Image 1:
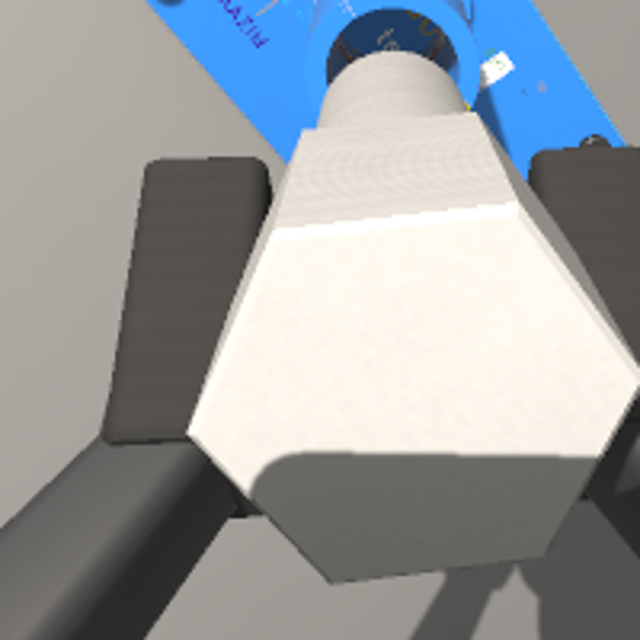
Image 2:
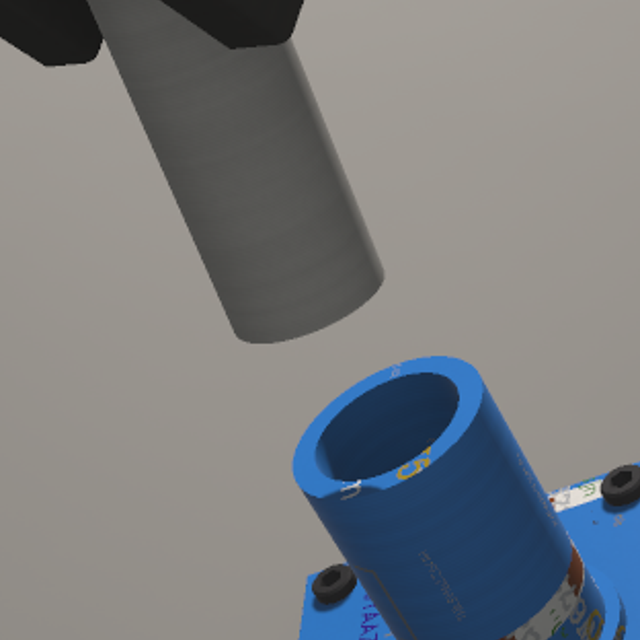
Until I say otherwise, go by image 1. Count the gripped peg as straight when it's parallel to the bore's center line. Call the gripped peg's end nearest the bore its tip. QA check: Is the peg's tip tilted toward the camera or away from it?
The tip is tilted 9° away from the camera.

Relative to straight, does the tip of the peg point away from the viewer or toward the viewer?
away

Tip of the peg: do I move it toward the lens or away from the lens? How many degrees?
Toward the lens, 9°
